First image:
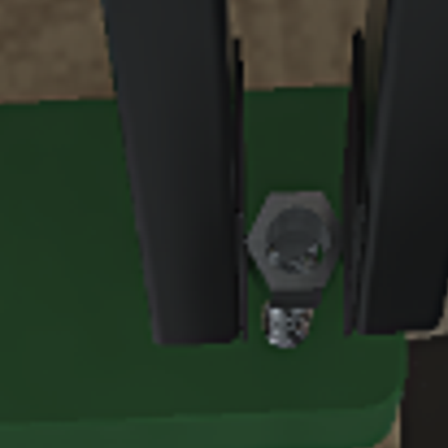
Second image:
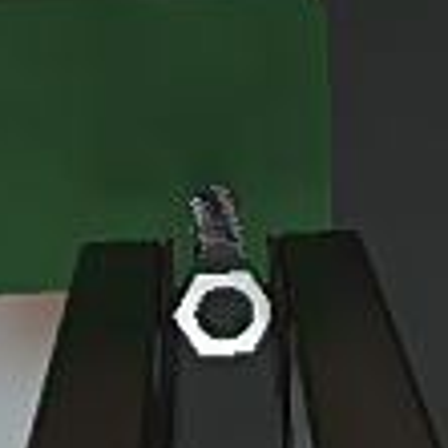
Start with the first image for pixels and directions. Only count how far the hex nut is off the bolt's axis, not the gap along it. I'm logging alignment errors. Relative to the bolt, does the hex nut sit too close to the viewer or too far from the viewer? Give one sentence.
It sits too close to the viewer.
